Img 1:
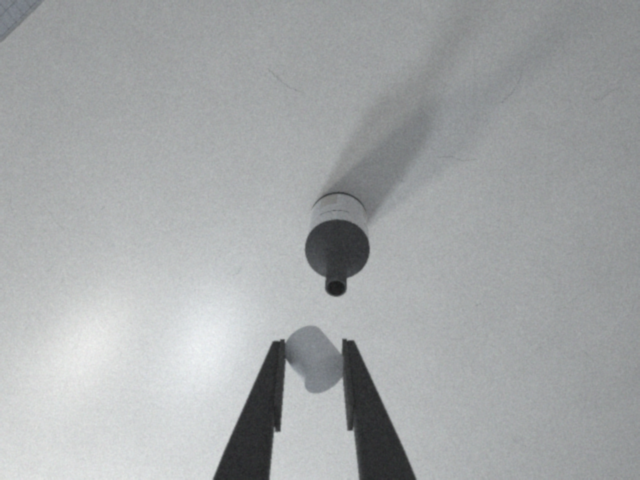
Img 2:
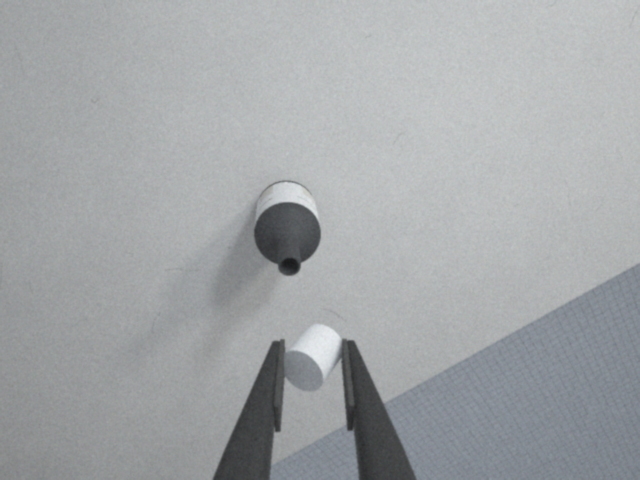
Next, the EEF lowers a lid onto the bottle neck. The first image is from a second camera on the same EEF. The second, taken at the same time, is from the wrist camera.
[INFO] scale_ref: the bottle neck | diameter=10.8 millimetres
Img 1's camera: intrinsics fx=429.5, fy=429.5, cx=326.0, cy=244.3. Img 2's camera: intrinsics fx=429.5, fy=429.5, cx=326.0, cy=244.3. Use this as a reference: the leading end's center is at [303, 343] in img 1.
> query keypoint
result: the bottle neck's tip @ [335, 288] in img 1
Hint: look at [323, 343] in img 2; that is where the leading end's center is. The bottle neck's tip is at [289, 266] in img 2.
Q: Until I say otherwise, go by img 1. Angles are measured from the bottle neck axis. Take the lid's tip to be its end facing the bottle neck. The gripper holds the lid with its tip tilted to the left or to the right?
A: The tip is tilted to the left.
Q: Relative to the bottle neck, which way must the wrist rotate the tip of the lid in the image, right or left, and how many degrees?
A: Right, 32.1 degrees
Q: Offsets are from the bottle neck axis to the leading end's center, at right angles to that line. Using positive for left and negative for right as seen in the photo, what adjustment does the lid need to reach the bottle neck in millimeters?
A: -11.9 mm
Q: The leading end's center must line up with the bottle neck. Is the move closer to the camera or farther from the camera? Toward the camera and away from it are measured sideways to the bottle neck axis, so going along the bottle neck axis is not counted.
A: farther
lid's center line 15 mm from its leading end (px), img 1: [322, 370]
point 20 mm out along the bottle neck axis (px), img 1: [334, 314]
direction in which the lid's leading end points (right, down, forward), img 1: [-0.50, -0.44, 0.75]
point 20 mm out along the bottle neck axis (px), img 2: [290, 288]
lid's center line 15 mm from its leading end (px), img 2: [304, 367]
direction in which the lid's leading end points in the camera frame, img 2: [0.44, -0.37, 0.82]
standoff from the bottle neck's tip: 47.7 mm
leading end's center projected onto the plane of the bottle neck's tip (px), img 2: [314, 279]
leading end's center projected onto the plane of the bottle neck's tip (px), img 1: [312, 273]
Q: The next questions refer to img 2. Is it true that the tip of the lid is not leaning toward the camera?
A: Yes
